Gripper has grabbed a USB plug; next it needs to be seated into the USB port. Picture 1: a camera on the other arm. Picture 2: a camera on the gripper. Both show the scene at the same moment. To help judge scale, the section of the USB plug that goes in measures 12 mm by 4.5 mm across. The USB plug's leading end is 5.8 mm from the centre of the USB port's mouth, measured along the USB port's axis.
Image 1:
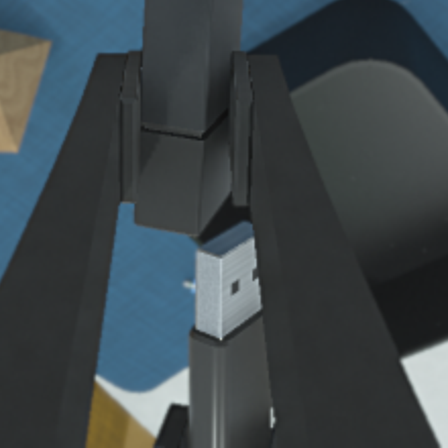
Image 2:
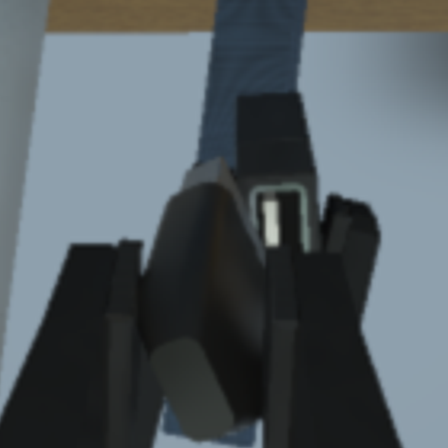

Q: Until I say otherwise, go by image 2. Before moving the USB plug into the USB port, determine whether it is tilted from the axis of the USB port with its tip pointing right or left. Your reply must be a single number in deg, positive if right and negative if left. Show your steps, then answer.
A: Tip at (226, 212)
30 mm back along its center line: (205, 319)
If it were straight, that would be at (225, 318)
The difference has a component of 19.3 px left
At about 11.4 px/mm, that's 19.3 / 11.4 = 1.7 mm
Its back end leans asin(1.7 / 30) = 3° that way, so its tip points right
Answer: 3

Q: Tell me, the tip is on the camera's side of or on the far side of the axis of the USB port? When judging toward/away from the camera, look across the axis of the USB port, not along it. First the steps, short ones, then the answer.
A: Image 2: tip at (226, 212), USB port at (280, 243)
Image 1: tip at (232, 238), USB port at (184, 208)
Let g be the gap along the axis, d the offset away from image 2's camera, and s the offset to the right in image 2
s ≈ -5.8 mm
In image 2 it looks -3.9 mm out along the axis: 0.33 g + 0.94 d + 0.05 s = -3.9
In image 1 it looks 3.7 mm out along the axis: 0.92 g + 0.38 d - 0.11 s = 3.7
Solving: g = 5.7 mm, d = -5.9 mm
Answer: camera's side

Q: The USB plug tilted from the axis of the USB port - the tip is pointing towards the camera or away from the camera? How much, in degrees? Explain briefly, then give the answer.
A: Tip at (226, 212)
30 mm back along its center line: (205, 319)
If it were straight, that would be at (225, 318)
The difference has a component of 0.3 px towards the camera
At about 10.68 px/mm, that's 0.3 / 10.68 = 0.0 mm
Its back end leans asin(0.0 / 30) = 0° that way
Answer: 0 deg

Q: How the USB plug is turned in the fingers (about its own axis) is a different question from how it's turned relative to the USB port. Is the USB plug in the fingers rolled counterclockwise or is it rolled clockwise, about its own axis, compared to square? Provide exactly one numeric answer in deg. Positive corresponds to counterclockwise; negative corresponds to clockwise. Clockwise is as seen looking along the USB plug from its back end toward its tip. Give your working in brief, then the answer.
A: Across its tip, its midline runs from (207, 219) to (245, 204)
Square in the fingers, that would run from (205, 211) to (247, 213)
So it's rolled about 26° counterclockwise
Answer: 26

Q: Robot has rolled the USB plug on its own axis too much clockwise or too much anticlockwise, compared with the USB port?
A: anticlockwise

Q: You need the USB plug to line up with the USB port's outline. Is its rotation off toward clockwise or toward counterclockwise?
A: It's off toward counterclockwise.

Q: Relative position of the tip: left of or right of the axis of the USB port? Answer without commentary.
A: left
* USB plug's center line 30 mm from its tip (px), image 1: (231, 432)
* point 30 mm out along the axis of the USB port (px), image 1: (172, 409)
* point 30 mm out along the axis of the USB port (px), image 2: (291, 351)
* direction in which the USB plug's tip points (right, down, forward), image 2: [0.06, -0.24, 0.97]
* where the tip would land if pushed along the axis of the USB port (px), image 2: (226, 196)
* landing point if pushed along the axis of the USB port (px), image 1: (235, 199)
